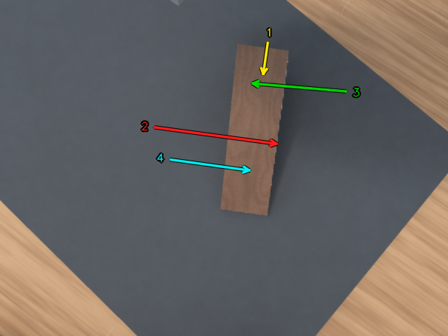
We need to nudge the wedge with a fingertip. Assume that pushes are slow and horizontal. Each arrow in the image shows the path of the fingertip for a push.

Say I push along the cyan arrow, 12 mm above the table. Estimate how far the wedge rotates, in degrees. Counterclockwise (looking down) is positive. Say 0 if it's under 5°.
27
